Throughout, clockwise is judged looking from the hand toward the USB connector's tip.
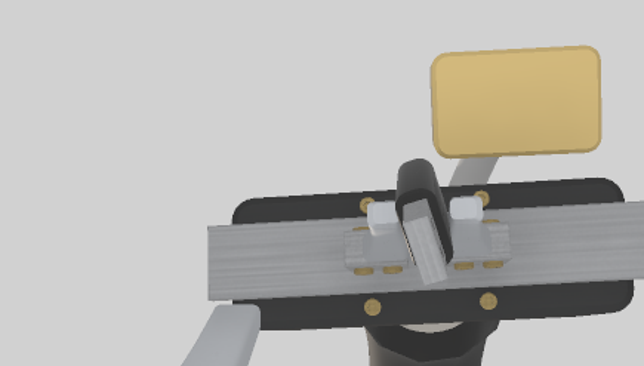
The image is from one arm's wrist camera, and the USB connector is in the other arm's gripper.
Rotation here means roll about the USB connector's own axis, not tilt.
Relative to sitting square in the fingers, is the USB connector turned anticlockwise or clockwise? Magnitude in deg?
Clockwise, 14°

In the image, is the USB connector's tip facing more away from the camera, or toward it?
Toward

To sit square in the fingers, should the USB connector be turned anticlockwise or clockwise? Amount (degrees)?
Anticlockwise, 14°
